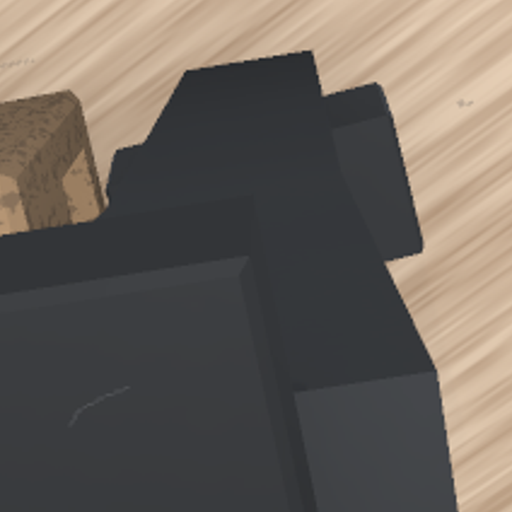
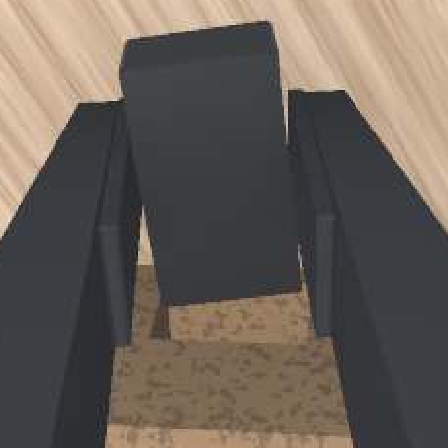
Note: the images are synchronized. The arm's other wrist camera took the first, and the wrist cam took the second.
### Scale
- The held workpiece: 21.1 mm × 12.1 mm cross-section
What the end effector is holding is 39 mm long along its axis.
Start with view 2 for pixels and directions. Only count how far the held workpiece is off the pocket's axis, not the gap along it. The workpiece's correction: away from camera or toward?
Toward the camera.
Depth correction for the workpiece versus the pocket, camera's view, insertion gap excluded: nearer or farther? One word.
nearer
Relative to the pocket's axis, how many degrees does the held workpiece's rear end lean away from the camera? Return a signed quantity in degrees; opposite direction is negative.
2
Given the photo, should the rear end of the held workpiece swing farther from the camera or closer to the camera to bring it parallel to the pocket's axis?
Closer
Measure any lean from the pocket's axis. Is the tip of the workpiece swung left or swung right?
It's swung right.
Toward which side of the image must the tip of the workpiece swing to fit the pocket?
Left
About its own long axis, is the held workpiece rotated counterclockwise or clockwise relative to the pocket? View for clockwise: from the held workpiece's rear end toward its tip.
Counterclockwise
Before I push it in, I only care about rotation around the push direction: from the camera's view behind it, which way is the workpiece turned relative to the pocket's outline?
Counterclockwise
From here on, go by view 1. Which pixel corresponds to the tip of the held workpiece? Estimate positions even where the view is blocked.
x=130, y=235
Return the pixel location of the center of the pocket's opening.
x=93, y=245
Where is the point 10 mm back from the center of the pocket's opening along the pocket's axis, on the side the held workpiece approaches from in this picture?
x=164, y=231
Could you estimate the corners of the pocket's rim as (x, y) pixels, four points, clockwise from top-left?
x=83, y=147, x=121, y=302, x=103, y=348, x=61, y=179
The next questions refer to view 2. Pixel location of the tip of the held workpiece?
x=230, y=280
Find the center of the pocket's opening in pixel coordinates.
x=231, y=310
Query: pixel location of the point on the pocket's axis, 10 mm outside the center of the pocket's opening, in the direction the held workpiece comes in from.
x=228, y=257
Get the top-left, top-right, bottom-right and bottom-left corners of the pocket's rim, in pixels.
x=165, y=280, x=310, y=284, x=307, y=344, x=148, y=338
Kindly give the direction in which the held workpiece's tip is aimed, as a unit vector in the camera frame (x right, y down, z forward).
[0.14, 0.88, 0.45]
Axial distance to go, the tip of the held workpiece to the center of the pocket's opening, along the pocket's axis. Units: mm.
5.2 mm
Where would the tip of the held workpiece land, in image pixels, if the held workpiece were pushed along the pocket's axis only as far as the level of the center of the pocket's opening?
x=232, y=307
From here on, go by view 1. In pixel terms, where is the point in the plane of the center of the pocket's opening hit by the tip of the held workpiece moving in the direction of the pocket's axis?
x=94, y=242
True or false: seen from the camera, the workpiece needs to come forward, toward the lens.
True
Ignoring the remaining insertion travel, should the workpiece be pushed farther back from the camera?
No.
